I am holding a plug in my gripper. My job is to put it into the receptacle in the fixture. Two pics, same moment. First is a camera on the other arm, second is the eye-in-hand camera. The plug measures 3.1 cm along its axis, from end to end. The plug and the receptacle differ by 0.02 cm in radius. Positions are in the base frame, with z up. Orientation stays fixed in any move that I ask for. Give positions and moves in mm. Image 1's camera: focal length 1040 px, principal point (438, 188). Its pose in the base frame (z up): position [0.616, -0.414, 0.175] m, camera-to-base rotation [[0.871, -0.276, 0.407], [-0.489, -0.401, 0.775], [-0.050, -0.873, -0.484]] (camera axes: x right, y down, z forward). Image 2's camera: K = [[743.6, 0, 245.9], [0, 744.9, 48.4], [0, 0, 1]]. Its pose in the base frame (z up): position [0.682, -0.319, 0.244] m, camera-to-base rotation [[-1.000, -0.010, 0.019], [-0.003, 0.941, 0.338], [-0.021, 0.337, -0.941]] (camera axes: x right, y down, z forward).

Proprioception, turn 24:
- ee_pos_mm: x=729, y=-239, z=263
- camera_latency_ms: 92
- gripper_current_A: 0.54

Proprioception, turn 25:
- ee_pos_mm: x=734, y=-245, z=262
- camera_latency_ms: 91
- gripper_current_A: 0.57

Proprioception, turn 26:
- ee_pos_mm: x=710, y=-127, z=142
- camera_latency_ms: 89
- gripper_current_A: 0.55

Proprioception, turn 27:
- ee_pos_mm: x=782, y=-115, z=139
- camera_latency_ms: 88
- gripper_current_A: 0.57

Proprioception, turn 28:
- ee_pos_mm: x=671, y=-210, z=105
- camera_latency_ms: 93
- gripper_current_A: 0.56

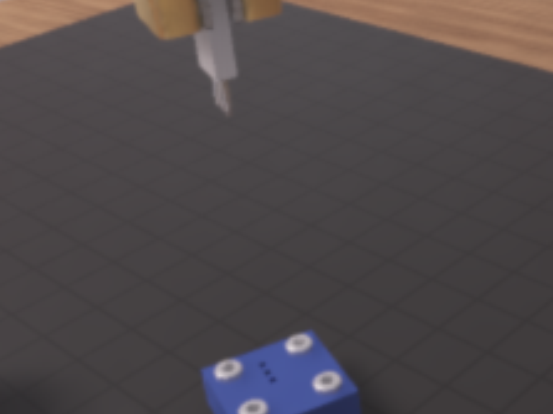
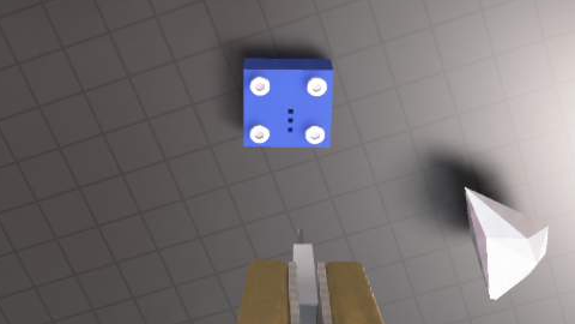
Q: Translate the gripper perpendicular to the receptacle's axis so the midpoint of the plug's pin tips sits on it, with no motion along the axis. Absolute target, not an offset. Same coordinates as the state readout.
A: x=671, y=-210, z=105
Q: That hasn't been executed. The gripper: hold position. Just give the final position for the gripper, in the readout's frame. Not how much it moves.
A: x=671, y=-210, z=105
